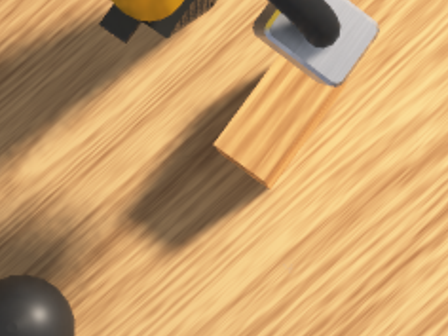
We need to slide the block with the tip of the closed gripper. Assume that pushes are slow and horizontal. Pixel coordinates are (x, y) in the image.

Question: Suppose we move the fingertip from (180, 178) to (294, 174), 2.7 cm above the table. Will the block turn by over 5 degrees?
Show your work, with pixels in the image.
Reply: In the image, it goes mostly right.
The center of mass is at (281, 114).
The push's line passes below the center of mass.
Pushing right, below the center of mass, turns it counterclockwise.
Answer: Yes
